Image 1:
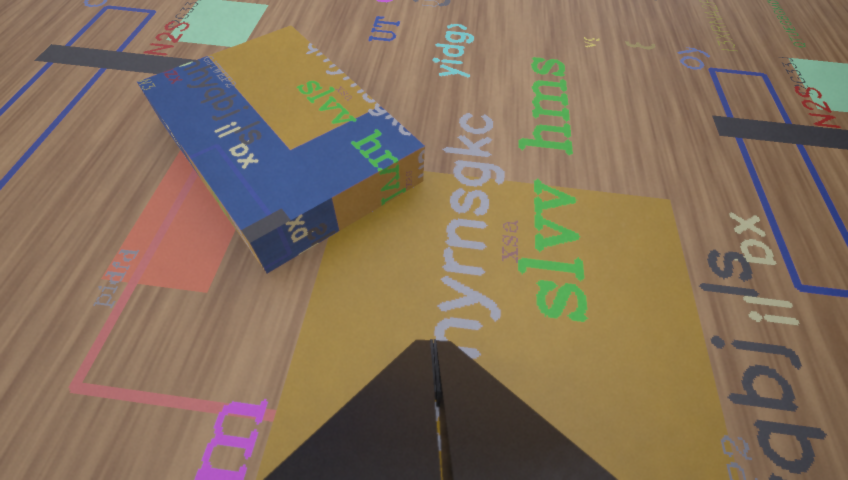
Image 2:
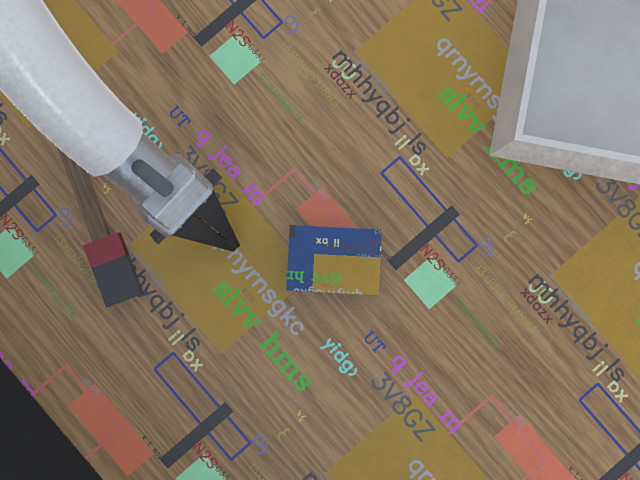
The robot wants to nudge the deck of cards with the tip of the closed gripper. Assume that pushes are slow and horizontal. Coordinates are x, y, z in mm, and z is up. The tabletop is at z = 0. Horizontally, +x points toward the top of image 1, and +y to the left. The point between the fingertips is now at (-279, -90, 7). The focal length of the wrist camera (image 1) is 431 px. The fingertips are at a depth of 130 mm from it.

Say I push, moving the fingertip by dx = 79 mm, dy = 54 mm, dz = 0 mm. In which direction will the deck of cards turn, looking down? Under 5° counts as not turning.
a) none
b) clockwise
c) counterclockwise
a
